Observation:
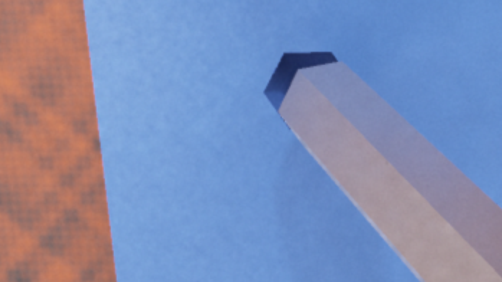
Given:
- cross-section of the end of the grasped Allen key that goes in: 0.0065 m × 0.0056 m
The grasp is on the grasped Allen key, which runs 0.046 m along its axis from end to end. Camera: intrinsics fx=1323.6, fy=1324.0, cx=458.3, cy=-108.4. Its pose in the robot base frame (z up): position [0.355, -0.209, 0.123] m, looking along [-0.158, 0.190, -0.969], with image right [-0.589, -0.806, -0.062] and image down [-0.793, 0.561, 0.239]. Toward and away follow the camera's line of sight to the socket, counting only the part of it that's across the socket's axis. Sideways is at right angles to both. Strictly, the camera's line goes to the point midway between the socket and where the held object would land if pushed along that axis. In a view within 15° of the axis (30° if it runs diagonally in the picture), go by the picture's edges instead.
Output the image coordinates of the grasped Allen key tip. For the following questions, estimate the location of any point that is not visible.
(320, 100)

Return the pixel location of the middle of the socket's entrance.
(310, 91)

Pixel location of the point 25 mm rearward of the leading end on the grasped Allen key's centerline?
(479, 266)

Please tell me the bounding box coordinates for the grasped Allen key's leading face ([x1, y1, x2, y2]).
[278, 60, 360, 140]

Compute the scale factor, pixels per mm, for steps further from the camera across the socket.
12.6

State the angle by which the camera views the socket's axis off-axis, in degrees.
24 deg

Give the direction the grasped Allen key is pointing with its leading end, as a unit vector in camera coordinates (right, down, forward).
[-0.44, -0.22, 0.87]

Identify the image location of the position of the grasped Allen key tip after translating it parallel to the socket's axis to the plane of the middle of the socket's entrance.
(329, 79)

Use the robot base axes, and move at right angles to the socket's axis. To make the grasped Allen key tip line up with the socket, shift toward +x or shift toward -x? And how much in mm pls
0.0 mm

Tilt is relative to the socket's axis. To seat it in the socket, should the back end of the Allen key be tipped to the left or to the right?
left

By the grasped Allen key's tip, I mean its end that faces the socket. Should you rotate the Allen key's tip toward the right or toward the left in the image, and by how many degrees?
Toward the right, 27°

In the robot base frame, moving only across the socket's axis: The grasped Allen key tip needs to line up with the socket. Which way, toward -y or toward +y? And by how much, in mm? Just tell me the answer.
+y, 1.7 mm

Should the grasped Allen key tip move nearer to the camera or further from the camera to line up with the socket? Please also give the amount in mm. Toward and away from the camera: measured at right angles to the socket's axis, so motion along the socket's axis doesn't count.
Further, 1.5 mm

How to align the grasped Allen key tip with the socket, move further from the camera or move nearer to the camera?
Further

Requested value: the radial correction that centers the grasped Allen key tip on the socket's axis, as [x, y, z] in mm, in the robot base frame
[0.0, 1.7, 0.0]

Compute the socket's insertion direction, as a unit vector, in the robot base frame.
[0.00, 0.00, -1.00]
